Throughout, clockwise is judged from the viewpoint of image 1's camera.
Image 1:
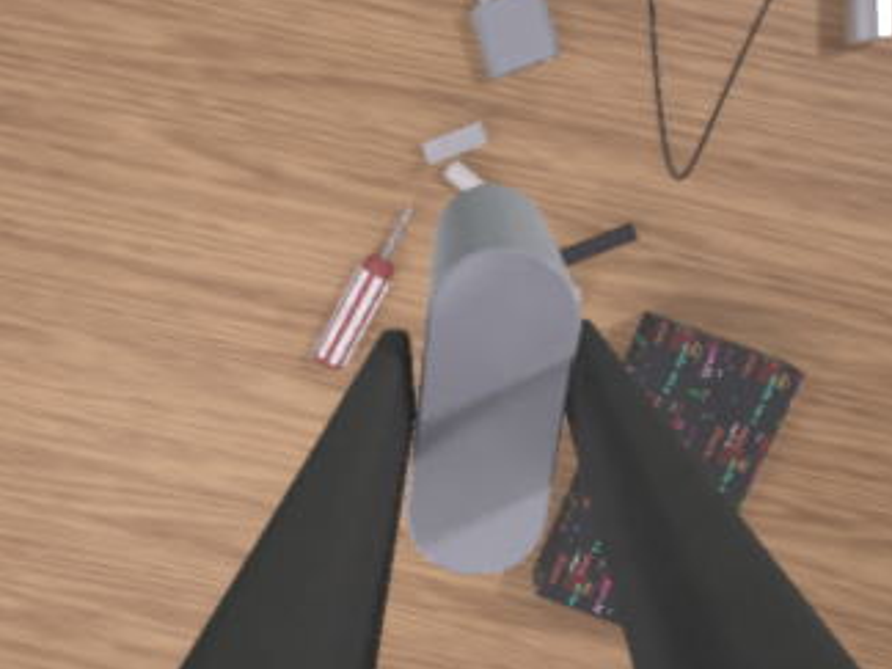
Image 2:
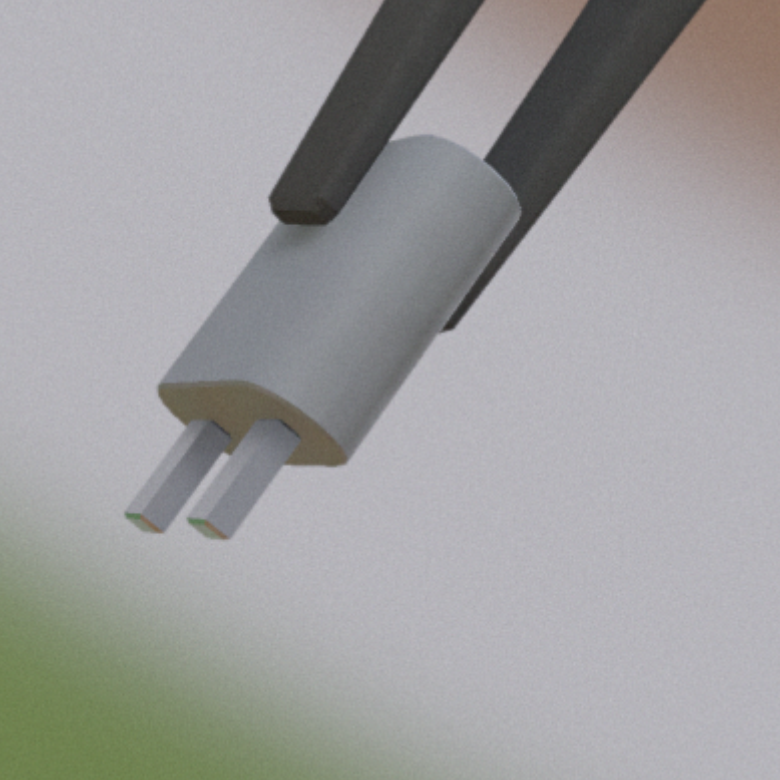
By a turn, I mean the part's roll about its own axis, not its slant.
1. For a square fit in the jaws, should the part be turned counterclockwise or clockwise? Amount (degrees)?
Counterclockwise, 9.9°
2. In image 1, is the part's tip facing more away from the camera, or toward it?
Away
